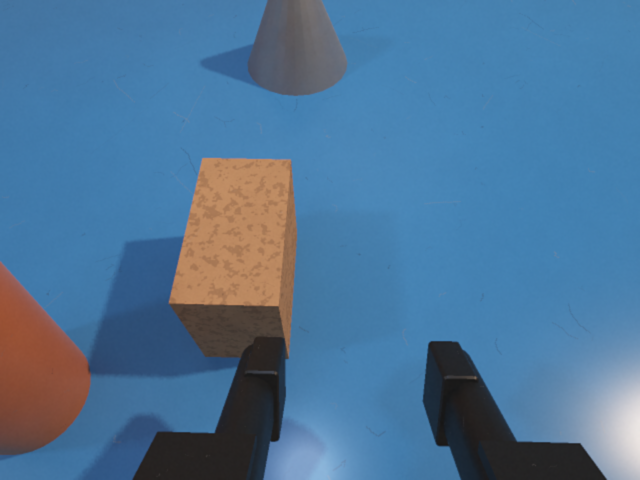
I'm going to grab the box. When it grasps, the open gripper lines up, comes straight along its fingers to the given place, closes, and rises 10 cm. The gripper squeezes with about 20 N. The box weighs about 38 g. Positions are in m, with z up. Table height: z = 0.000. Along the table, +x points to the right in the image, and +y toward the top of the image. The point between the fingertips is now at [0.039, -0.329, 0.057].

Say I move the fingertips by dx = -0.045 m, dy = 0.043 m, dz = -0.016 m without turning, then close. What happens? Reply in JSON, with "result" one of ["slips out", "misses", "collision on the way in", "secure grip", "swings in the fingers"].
{"result": "secure grip"}

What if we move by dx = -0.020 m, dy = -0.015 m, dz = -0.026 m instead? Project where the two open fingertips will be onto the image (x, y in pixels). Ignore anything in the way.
[233, 433] and [360, 437]

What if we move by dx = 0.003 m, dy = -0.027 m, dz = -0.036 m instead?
[298, 473] and [424, 476]

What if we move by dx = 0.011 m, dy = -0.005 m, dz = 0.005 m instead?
[320, 381] and [468, 384]

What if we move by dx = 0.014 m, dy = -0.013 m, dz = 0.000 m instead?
[329, 411] and [476, 415]
